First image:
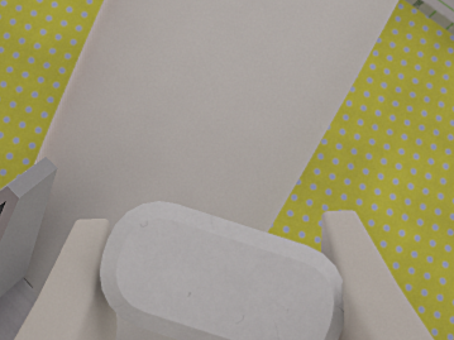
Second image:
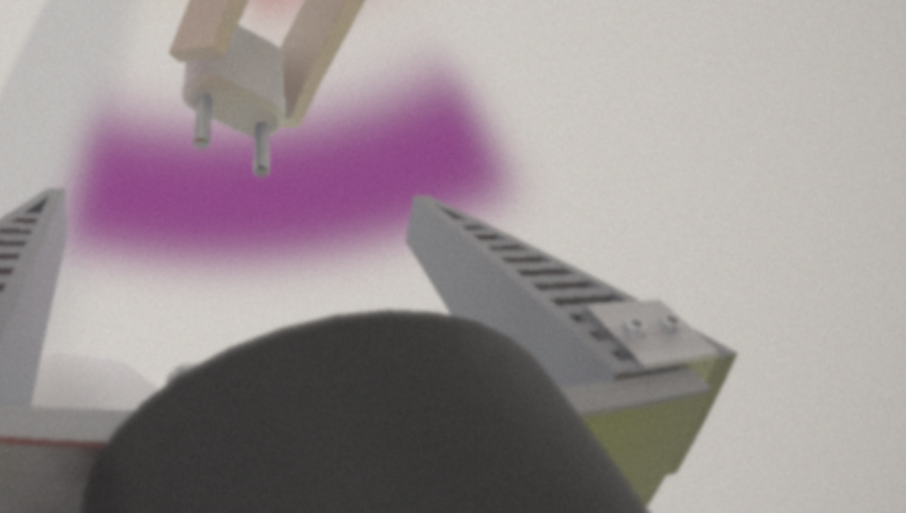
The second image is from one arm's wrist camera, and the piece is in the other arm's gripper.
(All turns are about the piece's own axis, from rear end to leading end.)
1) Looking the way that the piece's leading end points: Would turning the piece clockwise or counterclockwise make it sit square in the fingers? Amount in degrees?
19 deg counterclockwise
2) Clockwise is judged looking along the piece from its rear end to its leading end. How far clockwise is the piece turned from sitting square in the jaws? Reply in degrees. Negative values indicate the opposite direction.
19
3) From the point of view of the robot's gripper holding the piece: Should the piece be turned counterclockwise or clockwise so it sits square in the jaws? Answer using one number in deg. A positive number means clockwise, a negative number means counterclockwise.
-19
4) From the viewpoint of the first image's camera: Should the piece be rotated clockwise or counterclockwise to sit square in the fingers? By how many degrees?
19 deg counterclockwise
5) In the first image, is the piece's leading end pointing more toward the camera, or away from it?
Away
